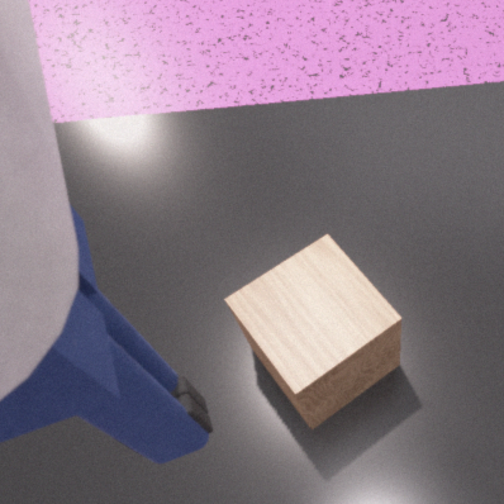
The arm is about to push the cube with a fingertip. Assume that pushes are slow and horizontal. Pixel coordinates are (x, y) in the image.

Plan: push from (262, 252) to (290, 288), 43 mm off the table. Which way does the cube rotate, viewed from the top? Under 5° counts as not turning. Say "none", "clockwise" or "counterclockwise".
none

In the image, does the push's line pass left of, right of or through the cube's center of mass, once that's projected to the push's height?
Through it
